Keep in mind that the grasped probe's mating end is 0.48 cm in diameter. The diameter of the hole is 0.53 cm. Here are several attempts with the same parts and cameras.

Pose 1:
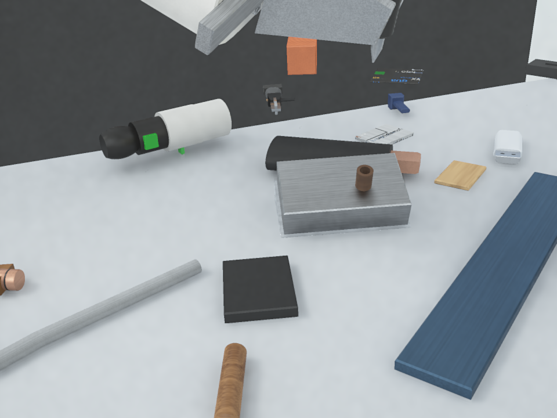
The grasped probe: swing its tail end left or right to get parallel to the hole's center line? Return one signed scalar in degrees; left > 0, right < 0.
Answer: 6
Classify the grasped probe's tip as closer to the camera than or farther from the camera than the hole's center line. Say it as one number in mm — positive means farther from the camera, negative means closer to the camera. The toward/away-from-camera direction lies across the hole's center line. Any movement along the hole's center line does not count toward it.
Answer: 0.7
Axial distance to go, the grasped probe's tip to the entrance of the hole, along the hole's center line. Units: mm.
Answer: 61.1 mm

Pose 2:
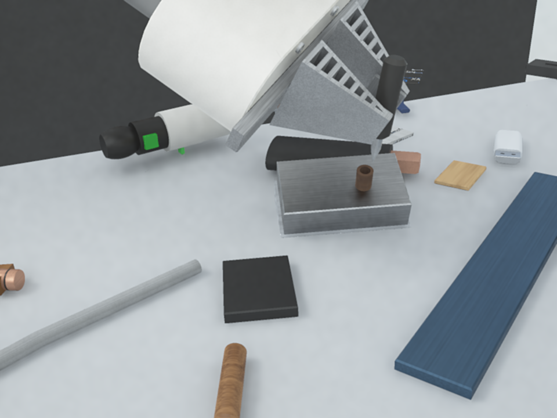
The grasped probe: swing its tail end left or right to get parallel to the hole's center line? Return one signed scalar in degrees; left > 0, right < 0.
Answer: 5
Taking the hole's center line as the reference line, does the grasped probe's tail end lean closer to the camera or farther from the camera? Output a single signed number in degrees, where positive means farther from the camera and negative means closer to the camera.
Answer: 15
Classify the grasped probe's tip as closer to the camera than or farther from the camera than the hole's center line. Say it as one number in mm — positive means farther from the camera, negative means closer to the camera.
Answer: -0.9
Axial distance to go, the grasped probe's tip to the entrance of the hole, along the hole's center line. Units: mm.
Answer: 7.2 mm

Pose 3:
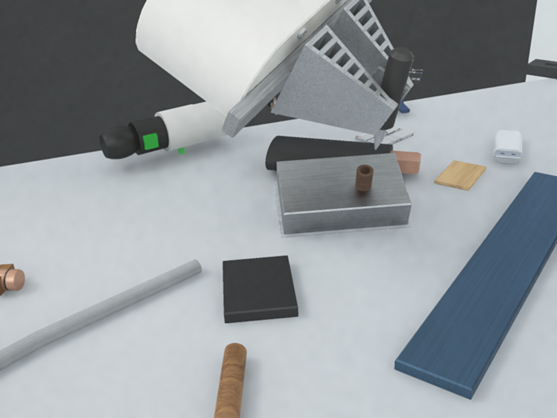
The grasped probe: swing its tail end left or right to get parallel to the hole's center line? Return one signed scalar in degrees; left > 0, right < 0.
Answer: 7
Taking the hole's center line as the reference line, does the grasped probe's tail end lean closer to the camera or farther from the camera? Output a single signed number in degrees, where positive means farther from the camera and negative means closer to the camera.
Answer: 5
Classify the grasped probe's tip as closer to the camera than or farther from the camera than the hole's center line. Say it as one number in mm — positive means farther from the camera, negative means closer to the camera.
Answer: -0.9
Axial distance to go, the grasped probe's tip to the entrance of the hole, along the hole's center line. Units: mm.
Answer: 15.0 mm

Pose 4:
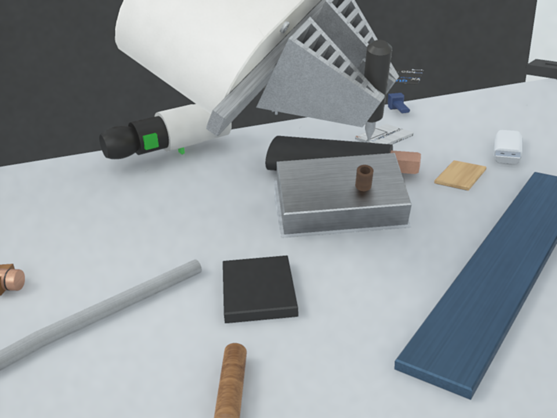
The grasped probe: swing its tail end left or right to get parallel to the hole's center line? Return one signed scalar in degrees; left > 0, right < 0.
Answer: 0
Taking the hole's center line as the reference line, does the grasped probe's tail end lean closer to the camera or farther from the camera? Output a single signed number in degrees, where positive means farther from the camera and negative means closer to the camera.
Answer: 0
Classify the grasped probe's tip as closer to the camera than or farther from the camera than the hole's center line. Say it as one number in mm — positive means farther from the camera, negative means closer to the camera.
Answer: 0.0
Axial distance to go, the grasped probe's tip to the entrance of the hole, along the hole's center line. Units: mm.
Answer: 19.0 mm

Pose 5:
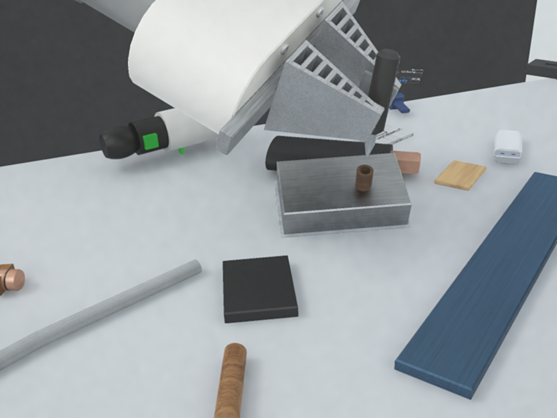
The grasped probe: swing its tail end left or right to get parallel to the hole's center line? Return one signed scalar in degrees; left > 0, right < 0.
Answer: 5
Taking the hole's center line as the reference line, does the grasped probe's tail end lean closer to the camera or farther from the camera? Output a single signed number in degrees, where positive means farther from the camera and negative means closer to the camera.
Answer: 17
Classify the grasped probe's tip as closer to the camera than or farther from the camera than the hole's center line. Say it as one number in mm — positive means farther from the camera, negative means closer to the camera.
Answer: -1.7
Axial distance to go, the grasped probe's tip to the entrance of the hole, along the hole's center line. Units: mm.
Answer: 10.1 mm

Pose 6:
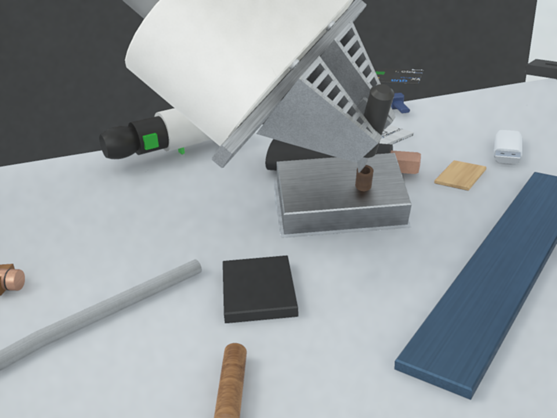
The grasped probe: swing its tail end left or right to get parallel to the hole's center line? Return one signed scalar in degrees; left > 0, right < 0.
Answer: 7
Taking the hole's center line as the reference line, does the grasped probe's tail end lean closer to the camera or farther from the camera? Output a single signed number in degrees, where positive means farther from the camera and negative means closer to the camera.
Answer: -2
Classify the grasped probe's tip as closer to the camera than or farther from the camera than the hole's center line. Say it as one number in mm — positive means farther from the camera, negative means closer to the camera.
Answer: -3.1
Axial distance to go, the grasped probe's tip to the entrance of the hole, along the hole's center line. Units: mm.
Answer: 1.2 mm

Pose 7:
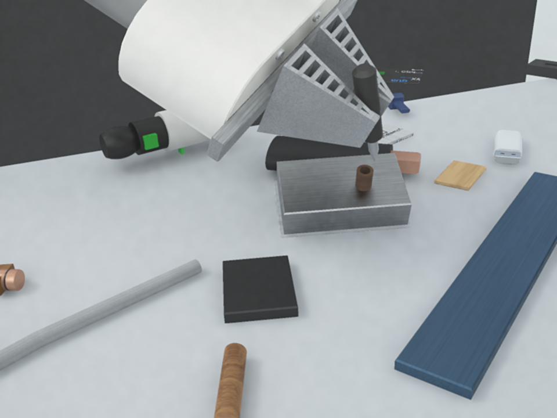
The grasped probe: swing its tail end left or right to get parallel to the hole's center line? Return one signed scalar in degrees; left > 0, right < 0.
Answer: -11
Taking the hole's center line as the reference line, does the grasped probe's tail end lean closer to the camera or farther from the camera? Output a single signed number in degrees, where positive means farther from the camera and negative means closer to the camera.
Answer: 2
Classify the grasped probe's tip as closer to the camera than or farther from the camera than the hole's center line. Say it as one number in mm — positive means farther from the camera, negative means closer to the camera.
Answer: -1.2
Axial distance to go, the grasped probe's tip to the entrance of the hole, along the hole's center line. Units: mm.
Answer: 7.8 mm
